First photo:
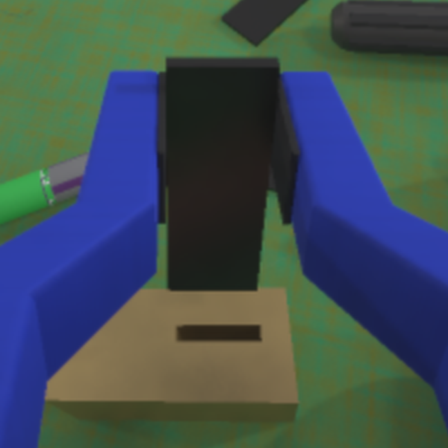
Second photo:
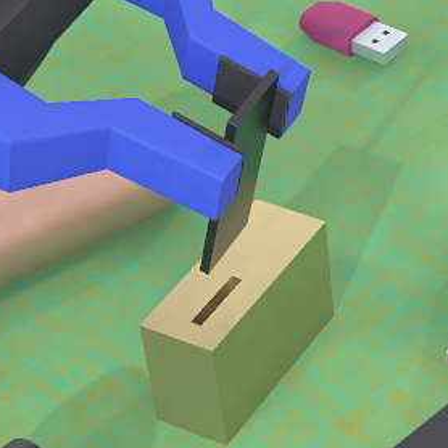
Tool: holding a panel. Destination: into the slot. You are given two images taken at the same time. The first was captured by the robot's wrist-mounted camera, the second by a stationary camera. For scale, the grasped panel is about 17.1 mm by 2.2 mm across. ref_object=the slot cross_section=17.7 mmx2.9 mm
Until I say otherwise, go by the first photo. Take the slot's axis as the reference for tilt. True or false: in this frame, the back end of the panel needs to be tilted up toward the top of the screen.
False
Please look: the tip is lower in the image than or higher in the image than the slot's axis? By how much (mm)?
4.2 mm higher
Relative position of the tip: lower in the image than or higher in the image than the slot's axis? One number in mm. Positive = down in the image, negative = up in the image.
-4.2
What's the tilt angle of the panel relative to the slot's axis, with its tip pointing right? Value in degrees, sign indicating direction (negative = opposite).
-6.6
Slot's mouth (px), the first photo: (218, 333)
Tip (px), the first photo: (211, 286)
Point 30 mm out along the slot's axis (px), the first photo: (207, 293)
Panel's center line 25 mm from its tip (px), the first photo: (216, 195)
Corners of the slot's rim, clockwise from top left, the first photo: (175, 325), (260, 325), (261, 341), (175, 341)
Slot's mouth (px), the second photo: (216, 300)
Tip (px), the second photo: (223, 247)
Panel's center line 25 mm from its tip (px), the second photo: (236, 181)
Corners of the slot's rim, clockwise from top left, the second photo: (232, 275), (242, 279), (200, 325), (190, 322)
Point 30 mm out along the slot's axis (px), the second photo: (201, 200)
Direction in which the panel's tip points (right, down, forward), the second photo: [-0.23, 0.52, 0.82]
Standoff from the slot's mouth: 18.0 mm
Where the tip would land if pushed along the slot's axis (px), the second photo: (232, 306)
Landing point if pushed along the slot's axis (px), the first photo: (217, 309)
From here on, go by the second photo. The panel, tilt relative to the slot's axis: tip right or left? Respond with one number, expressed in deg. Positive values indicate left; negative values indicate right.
10.7
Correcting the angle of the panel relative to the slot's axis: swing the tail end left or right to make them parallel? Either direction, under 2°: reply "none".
Left
